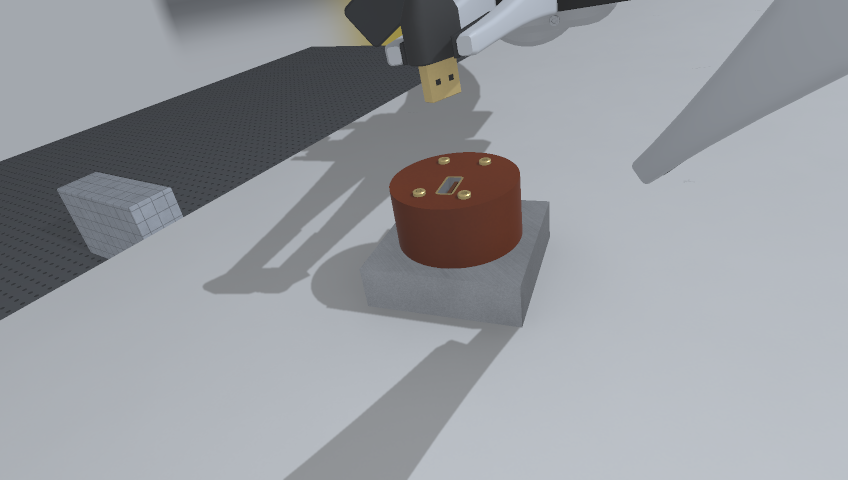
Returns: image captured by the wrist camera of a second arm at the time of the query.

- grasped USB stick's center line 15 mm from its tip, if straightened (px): (437, 49)
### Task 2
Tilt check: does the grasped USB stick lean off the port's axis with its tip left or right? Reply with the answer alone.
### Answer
right
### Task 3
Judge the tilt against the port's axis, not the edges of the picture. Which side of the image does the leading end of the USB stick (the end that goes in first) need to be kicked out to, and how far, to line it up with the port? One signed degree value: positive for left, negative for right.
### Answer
3°
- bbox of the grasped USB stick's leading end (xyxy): [424, 91, 461, 103]
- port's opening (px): (449, 185)
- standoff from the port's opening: 29.9 mm
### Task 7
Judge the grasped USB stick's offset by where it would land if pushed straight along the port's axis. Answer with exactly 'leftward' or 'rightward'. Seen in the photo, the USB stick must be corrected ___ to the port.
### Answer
leftward
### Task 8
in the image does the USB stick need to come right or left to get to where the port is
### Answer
left
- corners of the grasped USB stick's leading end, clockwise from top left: (424, 102), (452, 91), (461, 92), (433, 103)
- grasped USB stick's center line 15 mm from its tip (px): (435, 49)
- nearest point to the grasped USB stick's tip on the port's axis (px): (439, 100)
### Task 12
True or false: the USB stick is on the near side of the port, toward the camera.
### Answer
False
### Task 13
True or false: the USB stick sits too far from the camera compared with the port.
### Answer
True
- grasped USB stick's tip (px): (443, 97)
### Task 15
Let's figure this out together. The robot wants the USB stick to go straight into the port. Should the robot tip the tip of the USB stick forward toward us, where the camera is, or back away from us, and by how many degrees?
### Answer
Back away from us, 3 degrees.
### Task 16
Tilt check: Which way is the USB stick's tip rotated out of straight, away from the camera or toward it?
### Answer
The tip is rotated 3° toward the camera.
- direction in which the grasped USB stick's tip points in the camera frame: [0.19, 0.87, 0.46]
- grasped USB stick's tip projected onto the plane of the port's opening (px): (453, 181)
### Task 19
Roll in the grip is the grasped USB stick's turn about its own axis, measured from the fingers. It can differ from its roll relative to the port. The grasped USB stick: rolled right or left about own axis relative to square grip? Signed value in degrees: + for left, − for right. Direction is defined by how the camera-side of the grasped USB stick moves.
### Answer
+31
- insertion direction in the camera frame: [0.14, 0.85, 0.51]
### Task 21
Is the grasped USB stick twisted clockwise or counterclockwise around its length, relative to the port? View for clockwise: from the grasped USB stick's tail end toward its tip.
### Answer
clockwise
